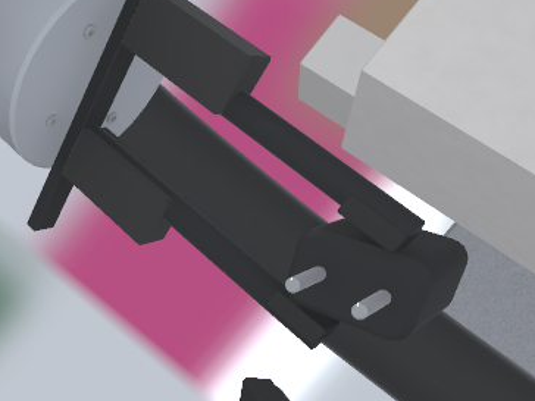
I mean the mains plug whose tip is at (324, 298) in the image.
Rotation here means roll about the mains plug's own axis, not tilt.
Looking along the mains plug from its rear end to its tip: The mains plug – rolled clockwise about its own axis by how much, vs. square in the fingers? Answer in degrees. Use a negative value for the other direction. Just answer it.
20

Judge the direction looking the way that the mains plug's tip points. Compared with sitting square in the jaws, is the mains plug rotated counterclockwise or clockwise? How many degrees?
20° clockwise

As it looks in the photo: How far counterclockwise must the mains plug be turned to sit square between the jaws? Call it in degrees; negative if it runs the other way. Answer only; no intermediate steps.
-20

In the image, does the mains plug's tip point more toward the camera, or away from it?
toward

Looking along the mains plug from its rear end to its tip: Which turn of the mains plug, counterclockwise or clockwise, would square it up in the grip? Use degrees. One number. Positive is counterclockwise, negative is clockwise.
20
